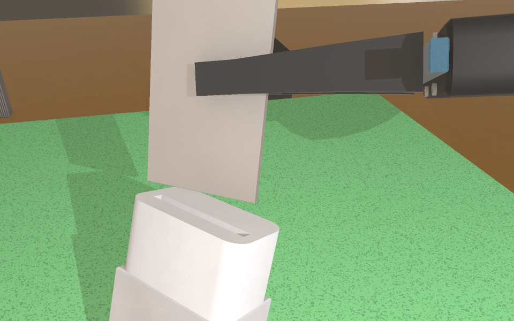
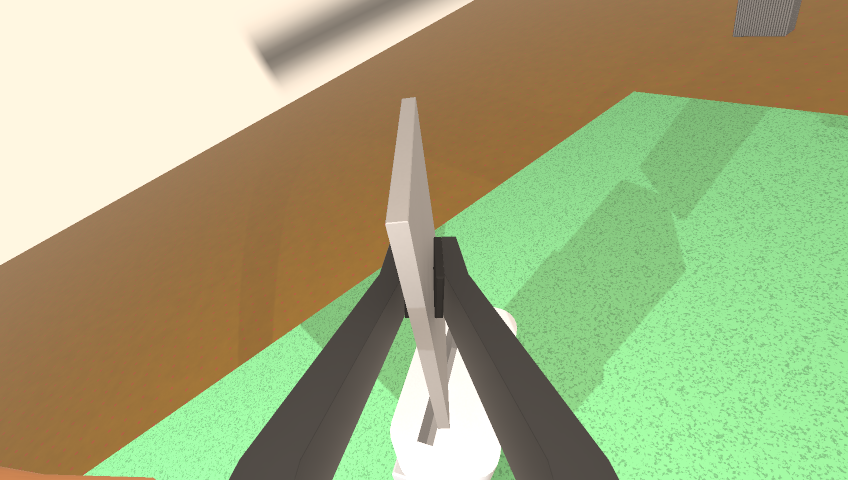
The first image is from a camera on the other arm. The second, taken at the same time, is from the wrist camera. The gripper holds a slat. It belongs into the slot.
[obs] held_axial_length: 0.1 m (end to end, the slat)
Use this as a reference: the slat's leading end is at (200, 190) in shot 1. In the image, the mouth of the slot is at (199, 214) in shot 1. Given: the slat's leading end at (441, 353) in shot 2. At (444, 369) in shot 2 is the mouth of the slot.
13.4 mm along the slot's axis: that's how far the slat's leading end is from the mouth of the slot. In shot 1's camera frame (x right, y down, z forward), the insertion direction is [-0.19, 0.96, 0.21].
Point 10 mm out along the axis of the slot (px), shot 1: (202, 196)
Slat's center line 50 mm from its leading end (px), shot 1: (207, 96)
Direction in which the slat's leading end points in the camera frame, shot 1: [-0.10, 0.95, 0.29]
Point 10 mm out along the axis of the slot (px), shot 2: (444, 359)
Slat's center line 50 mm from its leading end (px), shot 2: (427, 276)
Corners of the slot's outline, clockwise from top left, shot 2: (453, 310), (465, 313), (432, 446), (417, 441)
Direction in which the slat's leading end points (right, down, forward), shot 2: [0.13, 0.74, 0.67]
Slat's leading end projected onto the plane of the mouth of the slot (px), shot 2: (441, 367)
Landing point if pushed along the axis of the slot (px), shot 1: (196, 214)
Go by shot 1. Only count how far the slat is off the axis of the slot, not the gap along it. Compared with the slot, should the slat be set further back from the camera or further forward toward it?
Further back
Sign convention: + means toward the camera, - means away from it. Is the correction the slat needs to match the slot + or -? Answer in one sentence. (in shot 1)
The correction is -.
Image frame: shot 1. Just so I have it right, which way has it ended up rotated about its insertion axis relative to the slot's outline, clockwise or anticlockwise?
Anticlockwise
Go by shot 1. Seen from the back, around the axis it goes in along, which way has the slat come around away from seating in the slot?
Counterclockwise
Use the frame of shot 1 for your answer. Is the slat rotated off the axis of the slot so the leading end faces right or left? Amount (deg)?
Right, 6°
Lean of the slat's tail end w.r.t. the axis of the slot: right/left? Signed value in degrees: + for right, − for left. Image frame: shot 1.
-6
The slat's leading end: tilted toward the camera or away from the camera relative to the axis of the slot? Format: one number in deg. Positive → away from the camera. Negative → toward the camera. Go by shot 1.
+4
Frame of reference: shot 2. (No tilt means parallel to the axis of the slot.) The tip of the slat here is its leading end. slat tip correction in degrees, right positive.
-6
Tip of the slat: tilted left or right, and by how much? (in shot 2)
Right by 6°
